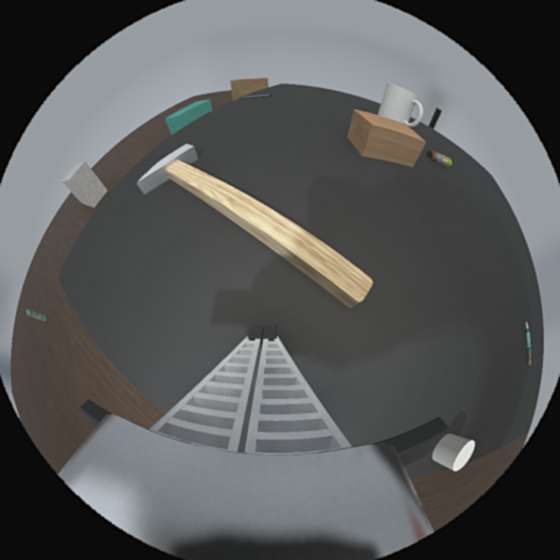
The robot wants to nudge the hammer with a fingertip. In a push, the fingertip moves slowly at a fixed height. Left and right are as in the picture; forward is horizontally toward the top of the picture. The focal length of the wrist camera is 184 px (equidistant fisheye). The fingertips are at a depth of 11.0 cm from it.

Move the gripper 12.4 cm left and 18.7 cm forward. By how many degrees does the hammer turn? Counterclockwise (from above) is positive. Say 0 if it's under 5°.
19

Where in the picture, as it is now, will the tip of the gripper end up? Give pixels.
(175, 169)
